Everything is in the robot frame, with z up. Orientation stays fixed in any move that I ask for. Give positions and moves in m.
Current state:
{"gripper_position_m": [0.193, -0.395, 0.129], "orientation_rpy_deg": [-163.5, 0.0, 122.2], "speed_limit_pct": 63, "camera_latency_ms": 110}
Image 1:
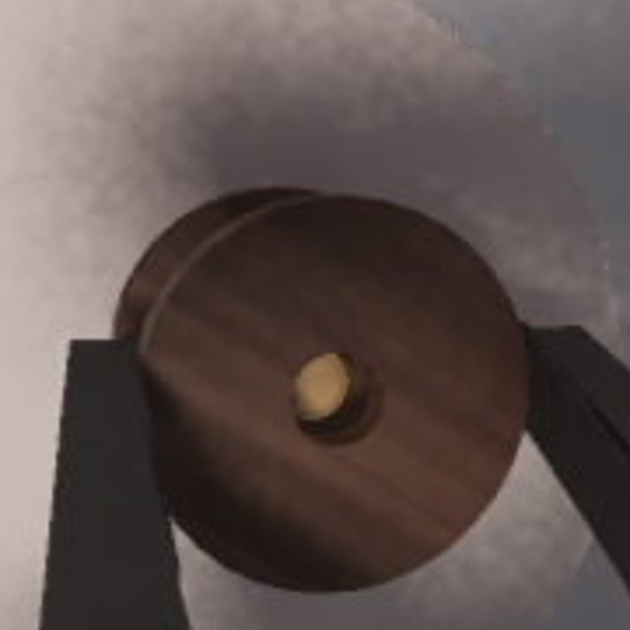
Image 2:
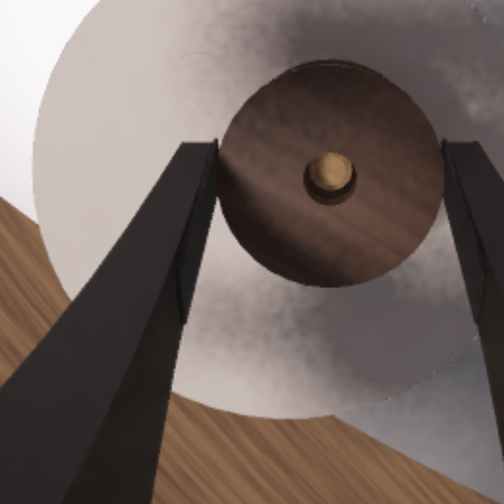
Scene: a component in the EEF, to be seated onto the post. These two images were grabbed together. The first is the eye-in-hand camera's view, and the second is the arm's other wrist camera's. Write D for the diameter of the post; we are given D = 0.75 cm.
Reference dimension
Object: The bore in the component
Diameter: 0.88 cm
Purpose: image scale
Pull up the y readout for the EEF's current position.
-0.395 m
